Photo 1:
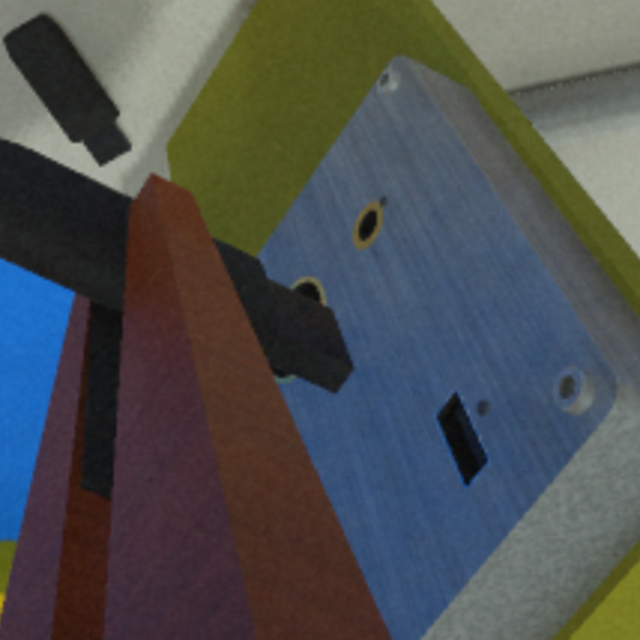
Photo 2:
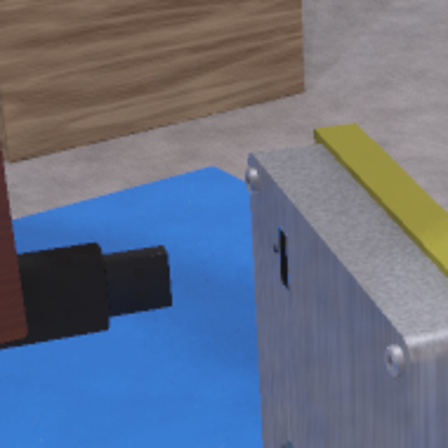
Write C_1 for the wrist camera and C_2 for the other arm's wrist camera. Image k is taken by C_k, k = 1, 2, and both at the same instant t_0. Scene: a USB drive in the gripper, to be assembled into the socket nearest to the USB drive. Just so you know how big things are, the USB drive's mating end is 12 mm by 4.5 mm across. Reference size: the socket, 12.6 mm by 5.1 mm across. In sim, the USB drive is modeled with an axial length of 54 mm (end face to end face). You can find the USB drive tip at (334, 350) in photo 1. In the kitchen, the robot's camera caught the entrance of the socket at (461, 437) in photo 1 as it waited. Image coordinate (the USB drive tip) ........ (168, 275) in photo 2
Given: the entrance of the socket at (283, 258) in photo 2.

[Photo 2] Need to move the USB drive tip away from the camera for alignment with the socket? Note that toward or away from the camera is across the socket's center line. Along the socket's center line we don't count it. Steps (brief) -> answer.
Photo 2: tip at (168, 275), socket at (283, 258)
Photo 1: tip at (334, 350), socket at (461, 437)
Let g be the gap along the axis, d the offset away from photo 2's camera, and s the offset downward in photo 2
s ≈ -0.7 mm
In photo 2 it looks 22.4 mm out along the axis: 0.97 g + 0.24 d = 22.4
In photo 1 it looks -3.6 mm across the axis (down is positive): -0.99 d - 0.1 s = -3.6
Solving: g = 22.2 mm, d = 3.7 mm
Answer: No
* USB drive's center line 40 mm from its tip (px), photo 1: (63, 223)
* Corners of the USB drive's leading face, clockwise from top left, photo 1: (333, 308), (356, 369), (336, 395), (315, 333)
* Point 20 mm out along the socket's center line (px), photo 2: (183, 276)
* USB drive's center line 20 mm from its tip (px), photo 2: (59, 293)
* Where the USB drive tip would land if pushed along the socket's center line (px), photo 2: (278, 256)
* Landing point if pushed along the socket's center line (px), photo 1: (473, 411)

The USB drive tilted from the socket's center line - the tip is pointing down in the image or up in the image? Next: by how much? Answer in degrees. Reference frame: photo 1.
Down, 1 degree
